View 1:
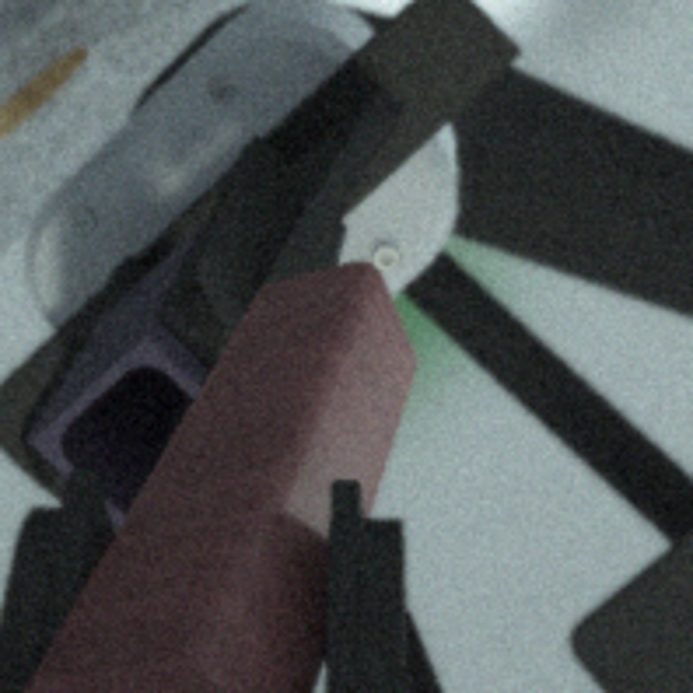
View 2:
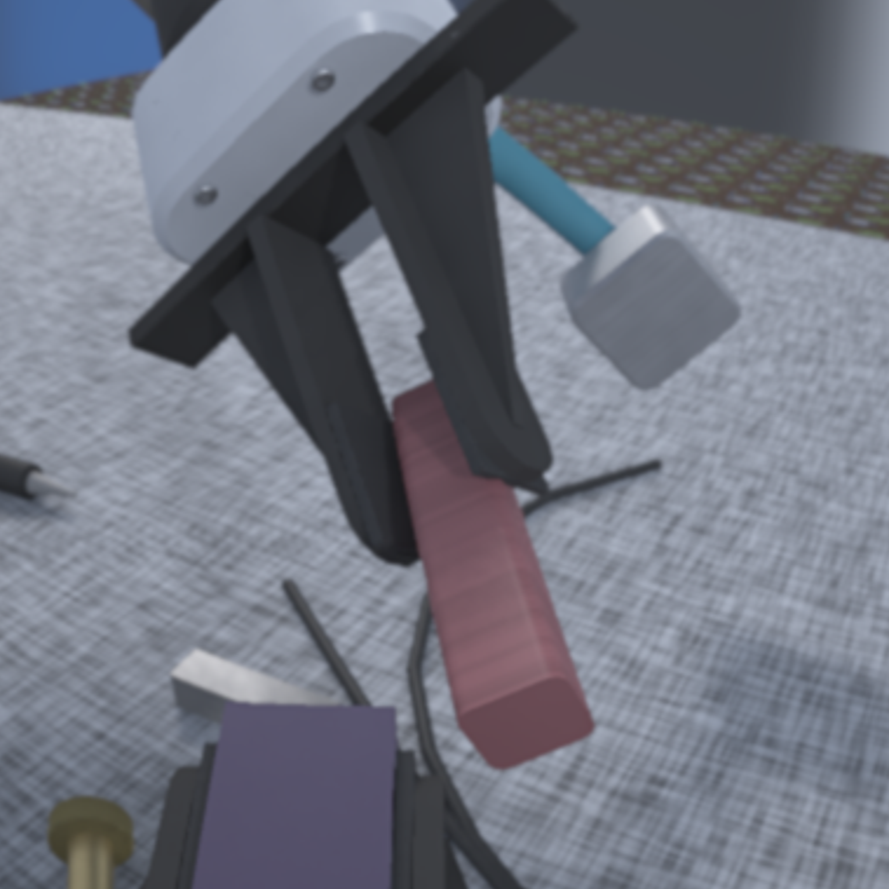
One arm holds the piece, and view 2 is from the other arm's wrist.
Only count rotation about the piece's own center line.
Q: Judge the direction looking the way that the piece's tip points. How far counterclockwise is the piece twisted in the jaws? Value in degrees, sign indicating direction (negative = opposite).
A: 21
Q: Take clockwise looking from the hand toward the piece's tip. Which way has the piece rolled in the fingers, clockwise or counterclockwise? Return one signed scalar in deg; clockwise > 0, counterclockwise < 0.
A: -21
